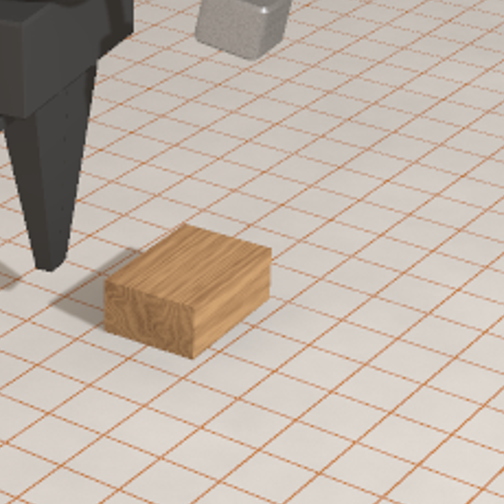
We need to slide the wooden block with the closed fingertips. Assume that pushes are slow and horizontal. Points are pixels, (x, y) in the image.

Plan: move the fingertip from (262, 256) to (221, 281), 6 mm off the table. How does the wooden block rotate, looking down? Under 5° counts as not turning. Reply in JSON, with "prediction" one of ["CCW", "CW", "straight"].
{"prediction": "straight"}
